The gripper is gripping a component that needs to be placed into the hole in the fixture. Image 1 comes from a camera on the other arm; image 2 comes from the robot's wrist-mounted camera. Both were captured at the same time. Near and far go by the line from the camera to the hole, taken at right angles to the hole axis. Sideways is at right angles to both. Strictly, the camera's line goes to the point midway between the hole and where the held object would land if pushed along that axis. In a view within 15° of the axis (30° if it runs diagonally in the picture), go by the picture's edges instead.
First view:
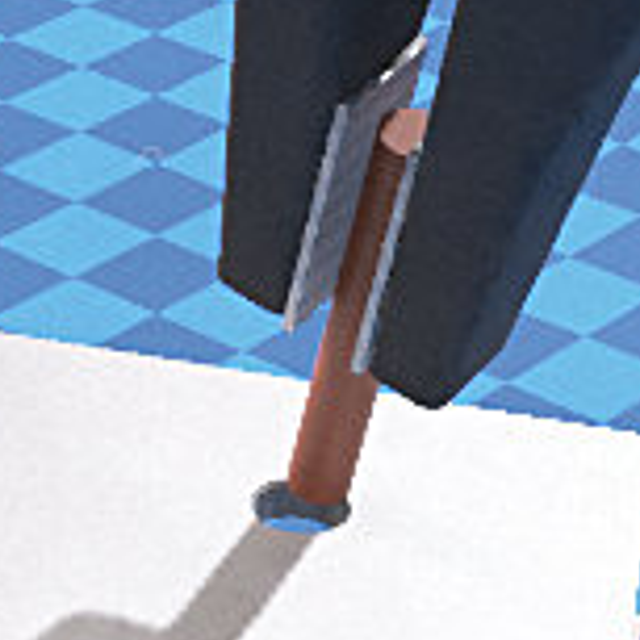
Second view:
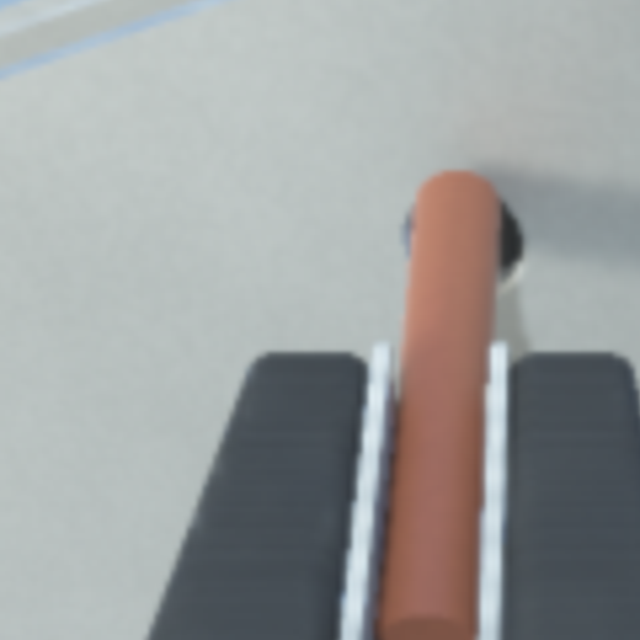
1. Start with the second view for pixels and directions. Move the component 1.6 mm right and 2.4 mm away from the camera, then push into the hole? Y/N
No. Tilt the component's rear end 16° left and 2° toward the camera, pivoting on its tip. Then make that move, and push it straight in.
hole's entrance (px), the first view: [300, 505]
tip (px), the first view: [318, 480]
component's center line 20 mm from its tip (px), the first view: [368, 298]
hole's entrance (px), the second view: [465, 243]
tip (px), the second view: [457, 205]
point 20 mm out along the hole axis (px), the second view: [367, 405]
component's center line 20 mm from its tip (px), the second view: [443, 423]
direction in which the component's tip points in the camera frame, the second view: [0.00, -0.64, 0.77]
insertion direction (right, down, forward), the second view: [0.22, -0.49, 0.84]
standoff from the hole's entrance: 0.9 mm
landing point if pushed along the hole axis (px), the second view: [461, 200]
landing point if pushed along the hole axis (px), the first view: [317, 489]
